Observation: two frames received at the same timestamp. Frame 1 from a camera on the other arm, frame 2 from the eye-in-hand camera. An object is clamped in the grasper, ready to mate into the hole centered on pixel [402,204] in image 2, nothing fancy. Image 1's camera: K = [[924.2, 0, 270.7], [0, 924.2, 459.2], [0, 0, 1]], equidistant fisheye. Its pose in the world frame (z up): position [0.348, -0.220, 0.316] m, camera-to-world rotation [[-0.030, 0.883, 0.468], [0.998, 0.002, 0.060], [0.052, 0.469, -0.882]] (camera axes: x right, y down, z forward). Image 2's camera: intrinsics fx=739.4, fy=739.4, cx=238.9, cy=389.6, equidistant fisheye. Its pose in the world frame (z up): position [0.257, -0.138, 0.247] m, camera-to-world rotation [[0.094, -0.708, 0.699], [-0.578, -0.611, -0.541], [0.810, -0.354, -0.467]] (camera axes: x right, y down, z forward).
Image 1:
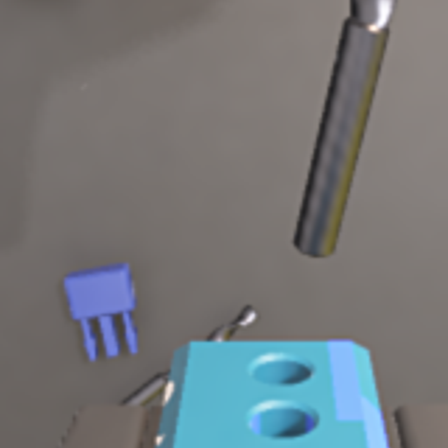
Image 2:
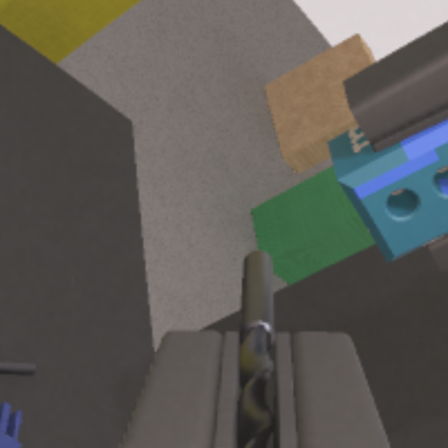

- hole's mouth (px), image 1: (281, 368)
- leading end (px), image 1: (313, 249)
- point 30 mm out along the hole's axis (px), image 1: (283, 105)
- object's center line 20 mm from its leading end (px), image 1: (344, 118)
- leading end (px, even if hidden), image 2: (258, 262)
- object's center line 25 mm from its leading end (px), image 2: (257, 315)
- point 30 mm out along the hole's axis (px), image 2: (434, 291)
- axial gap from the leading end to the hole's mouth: 2.4 mm
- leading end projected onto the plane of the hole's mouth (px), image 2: (257, 256)
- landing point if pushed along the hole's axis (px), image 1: (312, 264)
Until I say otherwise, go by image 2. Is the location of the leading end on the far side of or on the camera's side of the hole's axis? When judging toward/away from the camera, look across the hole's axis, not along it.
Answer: far side
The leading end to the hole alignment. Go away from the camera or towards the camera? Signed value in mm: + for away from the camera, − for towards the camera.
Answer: -5.6
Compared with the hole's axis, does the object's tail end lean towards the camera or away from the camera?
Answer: towards
